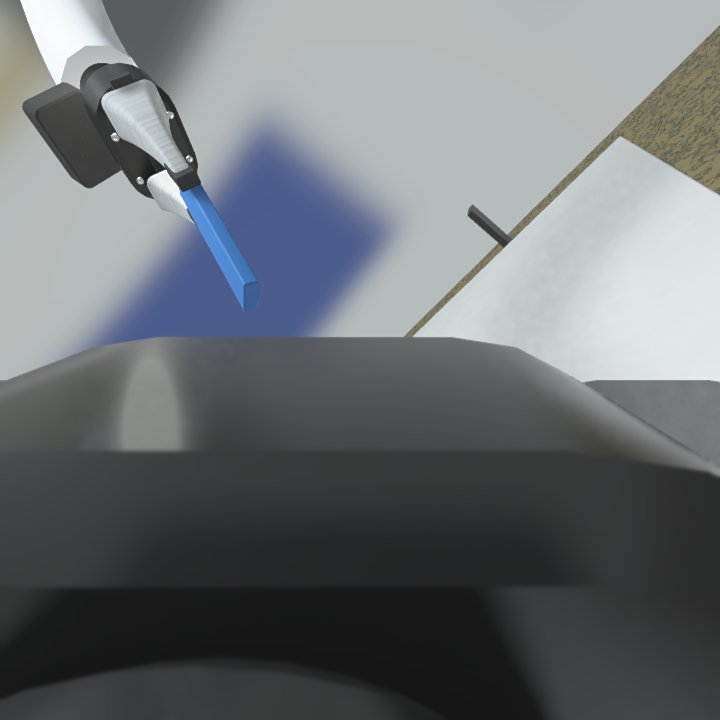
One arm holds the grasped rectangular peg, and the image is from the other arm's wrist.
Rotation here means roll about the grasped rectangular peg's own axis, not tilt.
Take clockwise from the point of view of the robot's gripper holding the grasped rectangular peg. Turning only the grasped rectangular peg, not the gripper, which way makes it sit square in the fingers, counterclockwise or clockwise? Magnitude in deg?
16° clockwise
